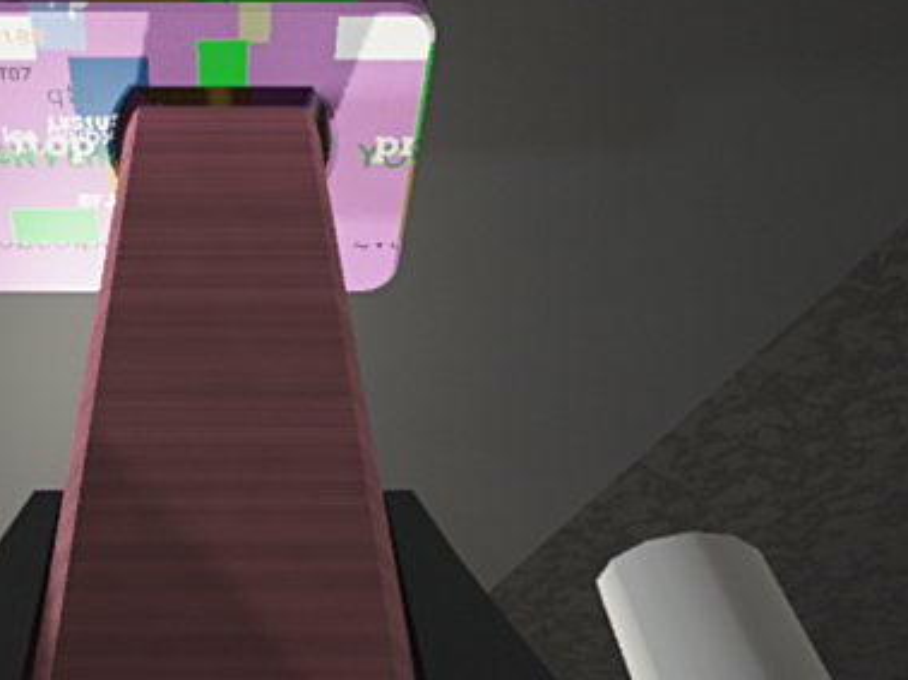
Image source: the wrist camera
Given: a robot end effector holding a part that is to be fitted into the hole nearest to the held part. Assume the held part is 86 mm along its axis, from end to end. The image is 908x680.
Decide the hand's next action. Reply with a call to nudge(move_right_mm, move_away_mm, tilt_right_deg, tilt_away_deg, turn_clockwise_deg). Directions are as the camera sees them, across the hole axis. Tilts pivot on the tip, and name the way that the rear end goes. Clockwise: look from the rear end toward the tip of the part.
nudge(0.1, 0.0, 0, 0, 0)
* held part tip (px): (222, 152)
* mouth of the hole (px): (222, 147)
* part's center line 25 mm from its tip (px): (222, 260)
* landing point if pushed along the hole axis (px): (222, 147)
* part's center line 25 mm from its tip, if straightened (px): (222, 260)
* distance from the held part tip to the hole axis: 0 mm
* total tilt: 0°
